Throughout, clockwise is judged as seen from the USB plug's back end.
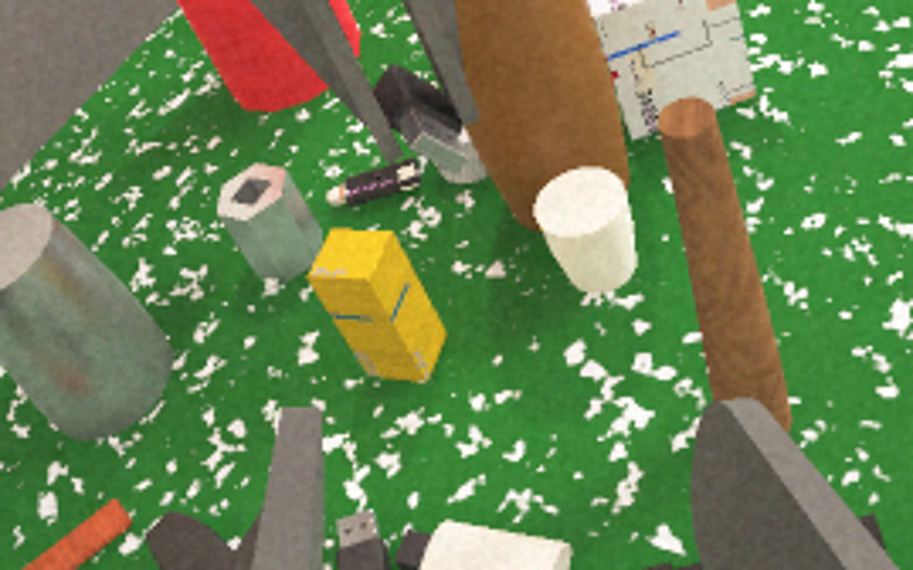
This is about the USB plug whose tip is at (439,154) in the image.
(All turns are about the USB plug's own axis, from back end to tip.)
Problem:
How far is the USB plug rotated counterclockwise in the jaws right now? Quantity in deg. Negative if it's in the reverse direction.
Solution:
-32

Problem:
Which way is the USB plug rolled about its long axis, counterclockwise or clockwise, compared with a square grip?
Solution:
clockwise
